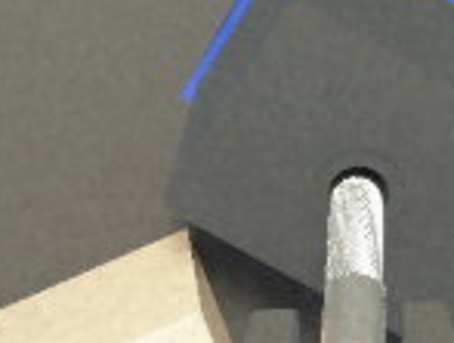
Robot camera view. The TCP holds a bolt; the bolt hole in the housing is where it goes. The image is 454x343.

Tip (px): [356, 200]
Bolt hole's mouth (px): [358, 193]
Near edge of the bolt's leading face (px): [356, 177]
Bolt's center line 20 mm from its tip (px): [354, 271]
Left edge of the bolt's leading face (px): [331, 200]
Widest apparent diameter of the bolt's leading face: 50 px
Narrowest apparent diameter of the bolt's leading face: 46 px
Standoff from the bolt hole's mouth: 2.9 mm
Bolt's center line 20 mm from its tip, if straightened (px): [356, 279]
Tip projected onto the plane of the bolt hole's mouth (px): [356, 190]
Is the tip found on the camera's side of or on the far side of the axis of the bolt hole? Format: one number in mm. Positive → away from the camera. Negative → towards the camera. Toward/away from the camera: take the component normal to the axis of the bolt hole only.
-0.7
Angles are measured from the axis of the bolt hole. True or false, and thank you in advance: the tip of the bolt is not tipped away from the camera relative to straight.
False
